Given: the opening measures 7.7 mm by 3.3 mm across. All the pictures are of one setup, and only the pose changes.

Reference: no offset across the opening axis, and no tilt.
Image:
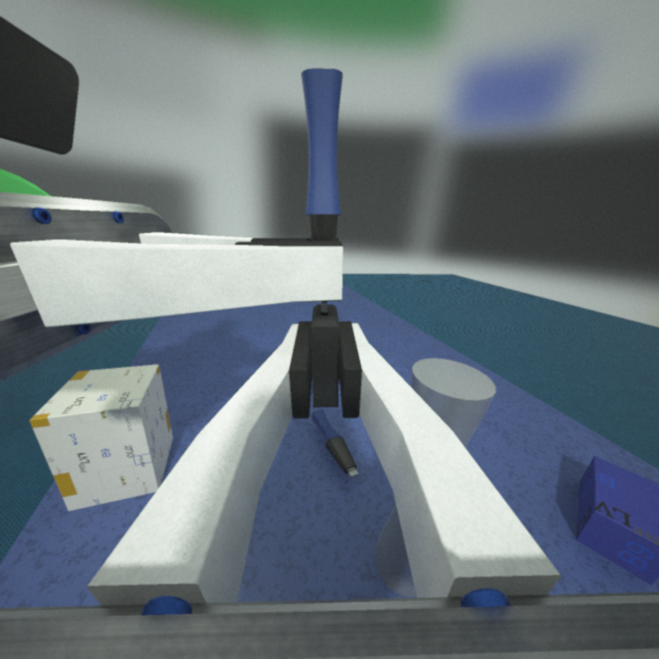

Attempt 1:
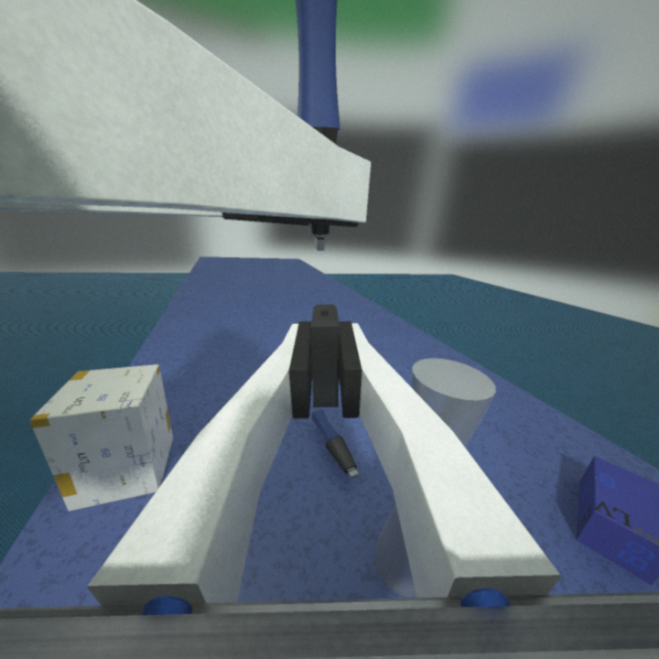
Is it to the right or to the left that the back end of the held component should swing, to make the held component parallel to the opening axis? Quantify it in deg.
0°

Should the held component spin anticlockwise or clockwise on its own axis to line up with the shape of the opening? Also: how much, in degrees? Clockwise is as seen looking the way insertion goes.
Clockwise, 13°
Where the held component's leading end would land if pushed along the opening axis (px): (320, 312)
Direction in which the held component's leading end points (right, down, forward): [-0.01, 0.85, 0.53]

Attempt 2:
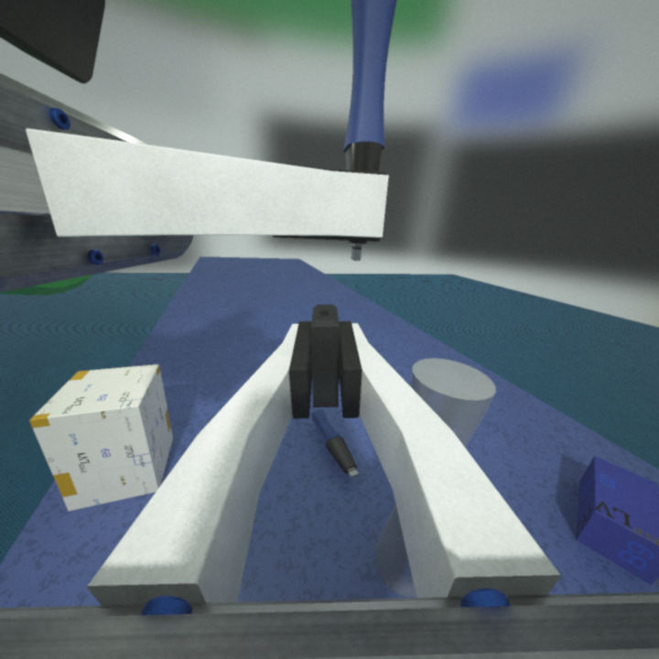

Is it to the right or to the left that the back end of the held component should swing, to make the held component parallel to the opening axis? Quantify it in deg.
Left, 2°

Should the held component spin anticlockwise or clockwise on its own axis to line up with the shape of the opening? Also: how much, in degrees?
Clockwise, 7°
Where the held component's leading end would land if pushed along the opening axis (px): (353, 312)
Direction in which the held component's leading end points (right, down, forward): [-0.04, 0.94, 0.35]

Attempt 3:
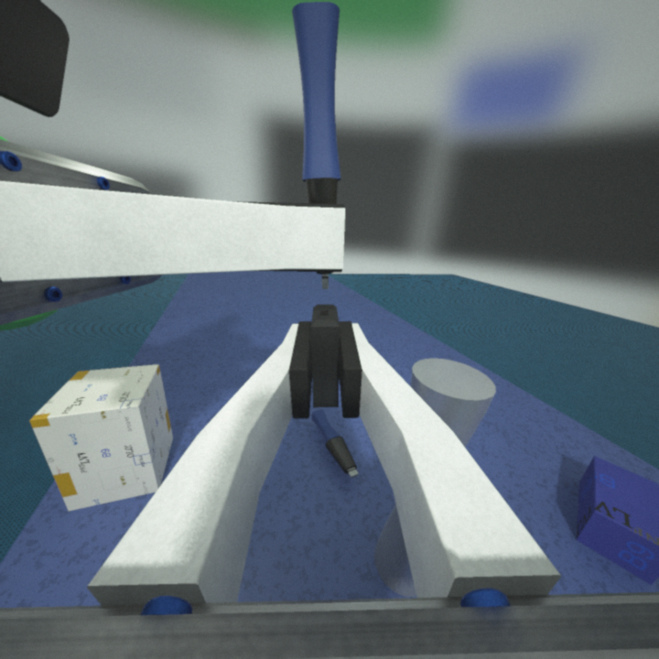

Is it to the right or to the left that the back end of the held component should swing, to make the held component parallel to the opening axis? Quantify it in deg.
Right, 1°

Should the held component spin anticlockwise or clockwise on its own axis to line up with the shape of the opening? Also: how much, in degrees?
0°
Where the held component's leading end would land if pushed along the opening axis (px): (325, 315)
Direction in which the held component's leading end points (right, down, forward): [0.03, 0.91, 0.42]

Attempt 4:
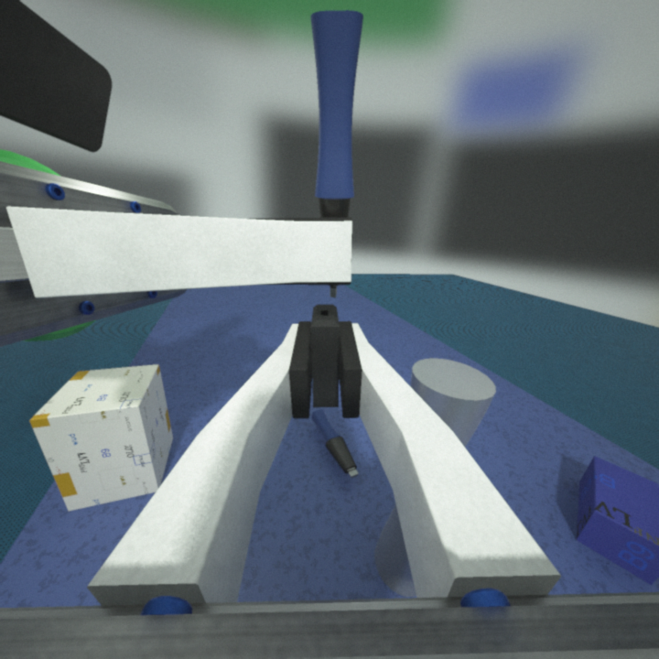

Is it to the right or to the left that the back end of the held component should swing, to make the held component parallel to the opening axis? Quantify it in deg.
0°
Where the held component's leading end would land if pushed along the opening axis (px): (333, 312)
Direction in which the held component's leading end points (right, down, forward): [0.00, 0.82, 0.57]
